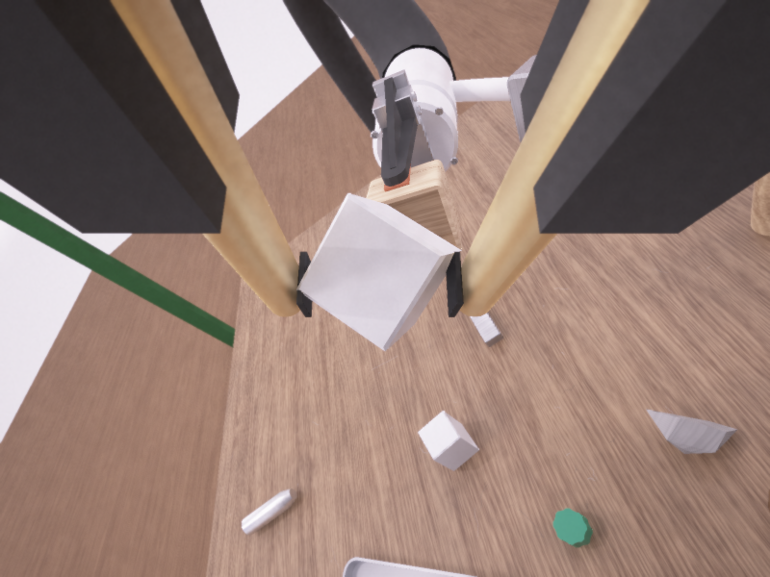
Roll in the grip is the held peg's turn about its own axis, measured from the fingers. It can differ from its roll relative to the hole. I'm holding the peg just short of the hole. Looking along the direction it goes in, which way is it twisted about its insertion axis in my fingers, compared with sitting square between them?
Clockwise
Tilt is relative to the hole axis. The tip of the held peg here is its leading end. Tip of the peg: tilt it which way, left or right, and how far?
13° to the left
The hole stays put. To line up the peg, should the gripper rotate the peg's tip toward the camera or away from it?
Rotate the tip 32° toward the camera.
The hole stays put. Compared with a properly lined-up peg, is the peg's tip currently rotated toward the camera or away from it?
The tip is rotated 32° away from the camera.
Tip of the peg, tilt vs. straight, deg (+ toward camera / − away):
-32°
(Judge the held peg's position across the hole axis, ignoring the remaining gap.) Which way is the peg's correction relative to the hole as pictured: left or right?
Right
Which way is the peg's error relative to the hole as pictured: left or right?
Left
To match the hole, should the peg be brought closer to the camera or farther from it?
Farther
